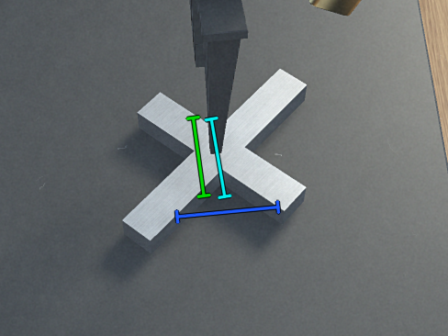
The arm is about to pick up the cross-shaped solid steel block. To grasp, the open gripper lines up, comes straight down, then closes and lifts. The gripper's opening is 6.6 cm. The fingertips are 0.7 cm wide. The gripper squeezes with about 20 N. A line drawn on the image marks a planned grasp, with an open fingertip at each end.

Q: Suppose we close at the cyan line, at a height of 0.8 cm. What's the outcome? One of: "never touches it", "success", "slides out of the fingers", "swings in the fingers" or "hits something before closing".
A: success
